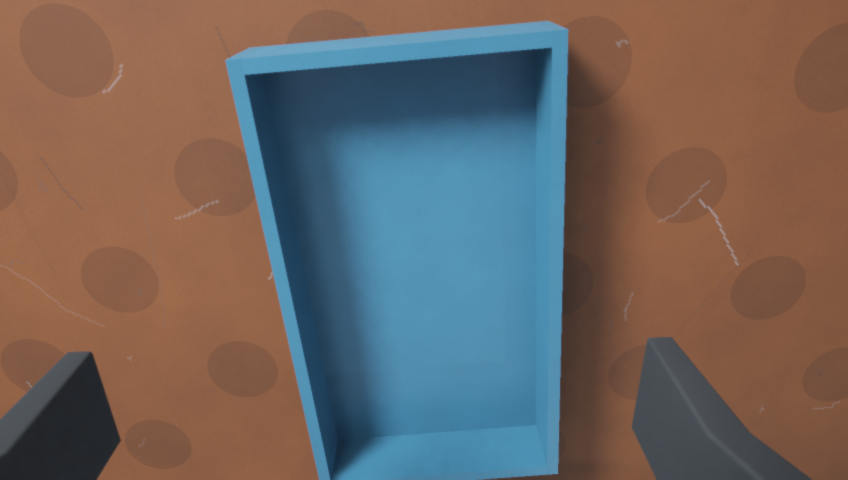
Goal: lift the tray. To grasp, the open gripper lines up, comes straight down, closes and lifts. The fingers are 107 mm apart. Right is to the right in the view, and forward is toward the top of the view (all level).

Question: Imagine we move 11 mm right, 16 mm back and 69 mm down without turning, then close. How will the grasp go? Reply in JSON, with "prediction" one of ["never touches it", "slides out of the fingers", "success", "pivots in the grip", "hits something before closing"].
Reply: {"prediction": "success"}

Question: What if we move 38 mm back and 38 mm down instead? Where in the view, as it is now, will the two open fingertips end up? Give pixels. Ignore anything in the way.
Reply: (201, 412) and (571, 402)

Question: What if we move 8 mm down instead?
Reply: (125, 373) and (625, 360)

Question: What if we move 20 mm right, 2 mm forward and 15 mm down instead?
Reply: (230, 345) and (706, 333)

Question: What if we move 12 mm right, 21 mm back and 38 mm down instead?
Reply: (234, 365) and (620, 355)

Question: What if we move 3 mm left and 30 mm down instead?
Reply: (154, 315) and (585, 305)
